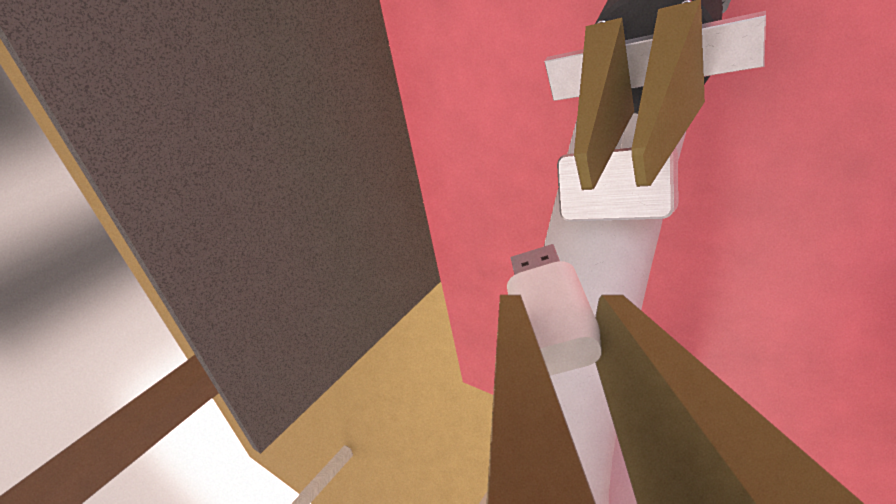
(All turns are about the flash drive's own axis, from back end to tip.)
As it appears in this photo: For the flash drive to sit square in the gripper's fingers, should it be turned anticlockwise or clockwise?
clockwise
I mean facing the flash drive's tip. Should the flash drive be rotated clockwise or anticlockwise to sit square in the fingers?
anticlockwise
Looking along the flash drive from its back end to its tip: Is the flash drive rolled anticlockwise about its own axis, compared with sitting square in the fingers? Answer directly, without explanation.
yes
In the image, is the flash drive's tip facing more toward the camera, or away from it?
away
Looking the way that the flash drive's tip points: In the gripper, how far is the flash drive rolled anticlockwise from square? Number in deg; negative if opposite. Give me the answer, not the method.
+20
